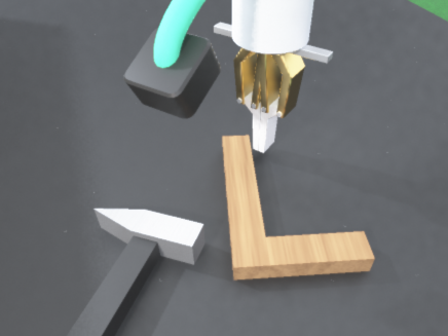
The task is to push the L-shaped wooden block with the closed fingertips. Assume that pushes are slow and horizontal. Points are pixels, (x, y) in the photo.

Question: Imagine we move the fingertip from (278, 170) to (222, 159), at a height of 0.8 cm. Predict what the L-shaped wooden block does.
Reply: It slides, and turns counterclockwise by about 20° (seen from above).
